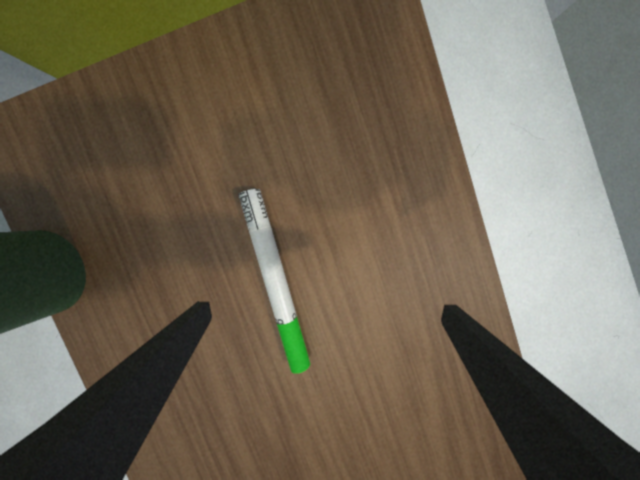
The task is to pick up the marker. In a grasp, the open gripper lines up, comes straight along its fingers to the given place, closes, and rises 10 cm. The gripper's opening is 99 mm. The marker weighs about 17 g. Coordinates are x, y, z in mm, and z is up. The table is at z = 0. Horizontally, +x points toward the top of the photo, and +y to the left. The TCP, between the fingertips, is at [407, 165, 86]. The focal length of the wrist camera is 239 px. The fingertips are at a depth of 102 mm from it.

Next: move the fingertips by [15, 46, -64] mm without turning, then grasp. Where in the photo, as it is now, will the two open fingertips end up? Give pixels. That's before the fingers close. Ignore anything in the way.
[189, 251] and [330, 252]

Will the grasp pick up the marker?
No.

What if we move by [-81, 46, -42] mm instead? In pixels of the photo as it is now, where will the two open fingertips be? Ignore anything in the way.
[177, 403] and [330, 407]
